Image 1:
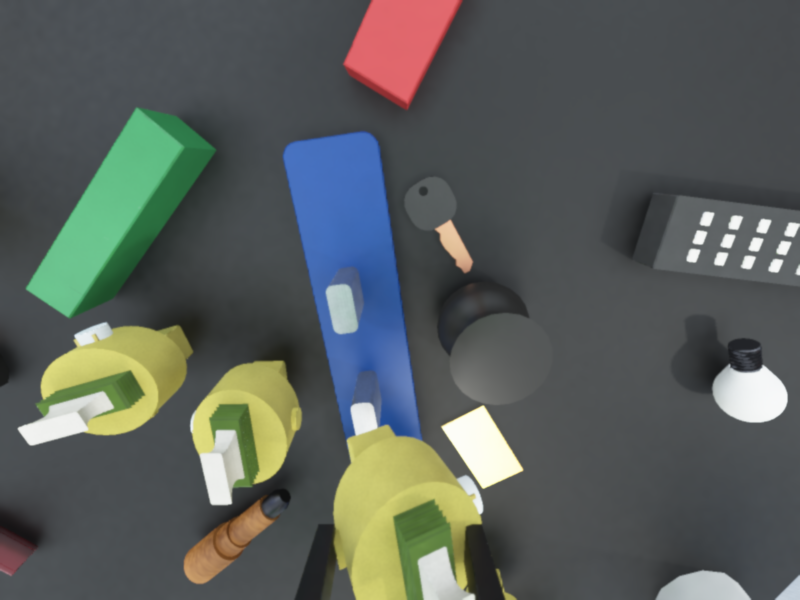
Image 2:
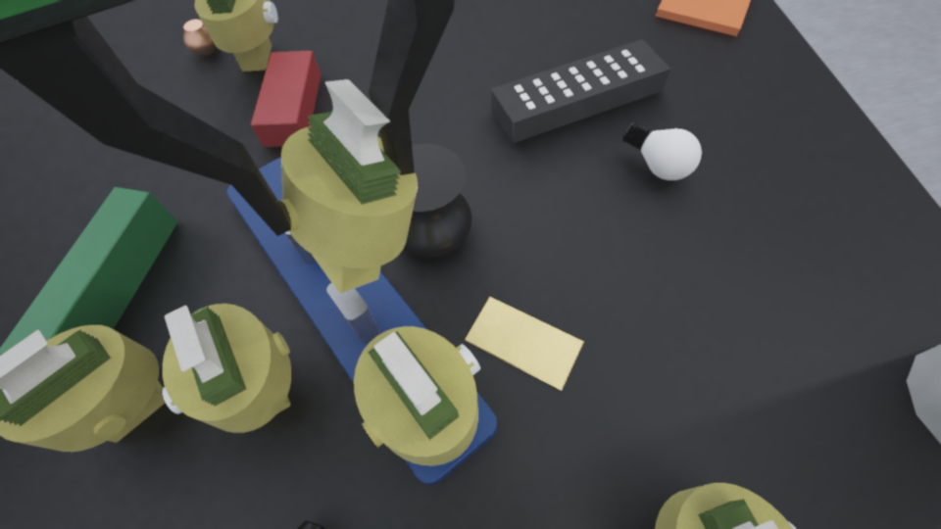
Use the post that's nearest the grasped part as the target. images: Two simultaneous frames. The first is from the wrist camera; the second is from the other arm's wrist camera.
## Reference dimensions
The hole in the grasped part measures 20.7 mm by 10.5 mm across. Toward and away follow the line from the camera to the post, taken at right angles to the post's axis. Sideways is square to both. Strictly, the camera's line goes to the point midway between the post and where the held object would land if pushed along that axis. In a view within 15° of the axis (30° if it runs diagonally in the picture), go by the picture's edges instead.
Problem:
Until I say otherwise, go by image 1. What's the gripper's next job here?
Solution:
Swing the grasped part's rear end 20.6° left and 7.5° to the far side, pivoting on its leading end. Move the grasped part 5.0 mm left and 1.5 mm to the far side. Then guide it straight on.

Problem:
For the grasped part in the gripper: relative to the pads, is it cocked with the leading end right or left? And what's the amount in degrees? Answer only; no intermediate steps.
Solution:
Left, 21.4°

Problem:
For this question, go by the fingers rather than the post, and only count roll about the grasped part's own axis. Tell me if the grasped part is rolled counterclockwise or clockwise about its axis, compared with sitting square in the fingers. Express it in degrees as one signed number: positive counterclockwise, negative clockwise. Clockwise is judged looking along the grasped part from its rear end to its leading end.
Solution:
+7.9

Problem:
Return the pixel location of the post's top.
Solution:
[364, 423]

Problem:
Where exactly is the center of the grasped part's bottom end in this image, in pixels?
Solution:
[373, 460]

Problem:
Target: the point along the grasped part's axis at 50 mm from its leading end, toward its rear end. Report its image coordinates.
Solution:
[432, 579]

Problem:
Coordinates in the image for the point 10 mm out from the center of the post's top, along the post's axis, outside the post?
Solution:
[362, 438]

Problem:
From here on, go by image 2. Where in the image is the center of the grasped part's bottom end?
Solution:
[342, 262]

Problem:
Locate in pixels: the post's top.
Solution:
[346, 298]

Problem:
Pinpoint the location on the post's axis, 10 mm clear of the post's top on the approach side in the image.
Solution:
[340, 286]

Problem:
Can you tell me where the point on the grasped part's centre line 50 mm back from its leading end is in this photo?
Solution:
[352, 147]

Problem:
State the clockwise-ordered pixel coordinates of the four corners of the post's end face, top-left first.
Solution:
[324, 287], [344, 274], [369, 308], [349, 322]

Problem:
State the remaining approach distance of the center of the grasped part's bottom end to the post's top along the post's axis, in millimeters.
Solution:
23.5 mm

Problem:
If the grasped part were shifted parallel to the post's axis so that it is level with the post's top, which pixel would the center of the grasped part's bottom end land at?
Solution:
[357, 290]

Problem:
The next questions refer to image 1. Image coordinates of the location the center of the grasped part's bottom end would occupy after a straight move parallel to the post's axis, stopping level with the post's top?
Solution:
[376, 421]
